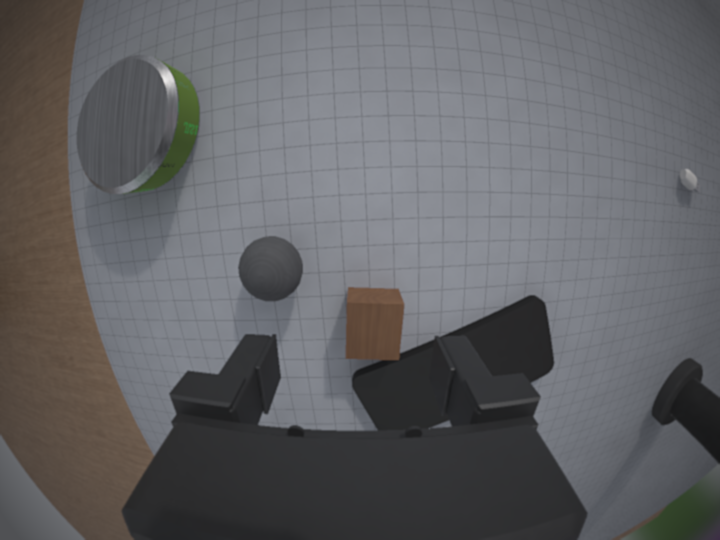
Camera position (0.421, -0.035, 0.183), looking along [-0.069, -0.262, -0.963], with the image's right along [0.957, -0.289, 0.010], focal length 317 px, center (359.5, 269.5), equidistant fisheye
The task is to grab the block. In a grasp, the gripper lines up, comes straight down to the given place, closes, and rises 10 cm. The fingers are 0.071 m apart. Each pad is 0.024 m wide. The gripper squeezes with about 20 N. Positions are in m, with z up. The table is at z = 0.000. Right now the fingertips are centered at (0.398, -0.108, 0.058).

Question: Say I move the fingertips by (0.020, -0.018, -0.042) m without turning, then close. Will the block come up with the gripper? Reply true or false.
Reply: true

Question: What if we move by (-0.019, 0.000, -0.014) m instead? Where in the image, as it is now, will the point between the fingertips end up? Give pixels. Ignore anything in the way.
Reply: (319, 353)

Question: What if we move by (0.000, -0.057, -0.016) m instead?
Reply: (384, 421)

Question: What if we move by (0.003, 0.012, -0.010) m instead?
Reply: (353, 325)

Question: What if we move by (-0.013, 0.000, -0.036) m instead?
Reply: (333, 331)
